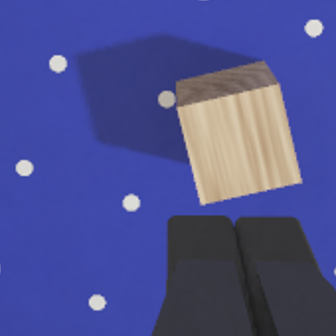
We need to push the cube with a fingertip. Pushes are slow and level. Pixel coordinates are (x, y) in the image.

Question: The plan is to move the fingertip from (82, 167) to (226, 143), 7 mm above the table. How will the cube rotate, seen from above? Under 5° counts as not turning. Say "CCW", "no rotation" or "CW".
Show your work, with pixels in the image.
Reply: In the image, it goes mostly right.
The center of mass is at (234, 128). Projected to the push's height, it's at (231, 119).
The push's line passes below the center of mass.
Pushing right, below the center of mass, turns it counterclockwise.
Answer: CCW
